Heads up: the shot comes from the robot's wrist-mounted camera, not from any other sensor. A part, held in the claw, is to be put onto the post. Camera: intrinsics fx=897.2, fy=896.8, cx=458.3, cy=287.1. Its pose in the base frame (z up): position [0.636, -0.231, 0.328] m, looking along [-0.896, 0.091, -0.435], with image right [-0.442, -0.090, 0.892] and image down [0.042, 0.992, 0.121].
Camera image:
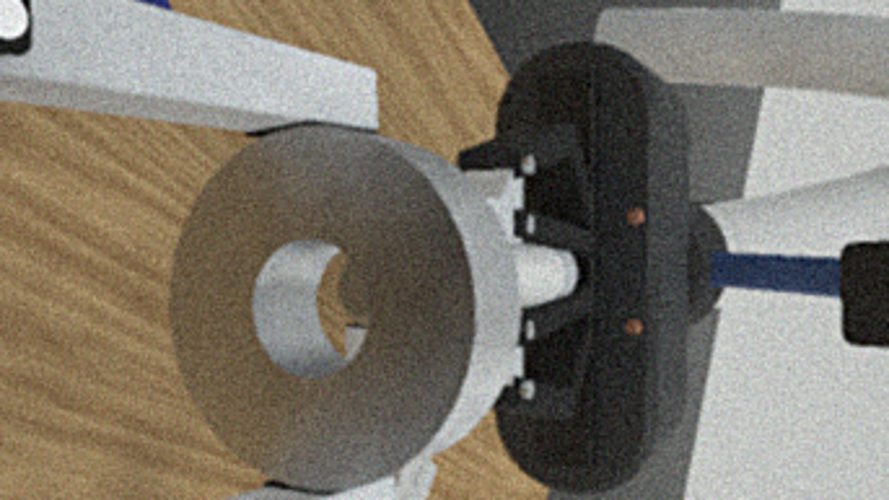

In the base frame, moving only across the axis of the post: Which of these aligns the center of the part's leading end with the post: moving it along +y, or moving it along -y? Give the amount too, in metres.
0.0007 m +y
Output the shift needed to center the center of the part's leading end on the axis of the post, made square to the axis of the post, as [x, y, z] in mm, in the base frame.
[0.2, 0.7, -16.1]
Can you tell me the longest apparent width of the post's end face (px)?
62
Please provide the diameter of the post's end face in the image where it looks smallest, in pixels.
53
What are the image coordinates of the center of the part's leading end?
(368,303)
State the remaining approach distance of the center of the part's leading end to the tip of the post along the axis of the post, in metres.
0.0256 m
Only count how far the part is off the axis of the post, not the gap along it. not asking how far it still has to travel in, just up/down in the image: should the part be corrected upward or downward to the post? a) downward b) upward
b
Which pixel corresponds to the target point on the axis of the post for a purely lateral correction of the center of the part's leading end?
(284,294)
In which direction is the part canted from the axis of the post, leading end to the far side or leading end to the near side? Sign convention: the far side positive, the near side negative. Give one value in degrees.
0
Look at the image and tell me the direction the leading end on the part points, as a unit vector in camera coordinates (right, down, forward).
[0.43, -0.04, 0.90]
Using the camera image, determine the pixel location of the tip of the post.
(365,288)
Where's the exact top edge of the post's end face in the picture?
(362,257)
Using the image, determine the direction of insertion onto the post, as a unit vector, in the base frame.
[-1.00, 0.00, -0.01]
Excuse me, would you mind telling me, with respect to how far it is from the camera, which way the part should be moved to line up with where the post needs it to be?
Farther from the camera
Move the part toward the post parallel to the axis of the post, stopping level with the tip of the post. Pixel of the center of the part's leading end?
(440,295)
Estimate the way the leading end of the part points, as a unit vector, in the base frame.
[-1.00, 0.01, -0.02]
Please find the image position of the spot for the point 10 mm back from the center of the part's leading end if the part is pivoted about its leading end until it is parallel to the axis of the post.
(333,307)
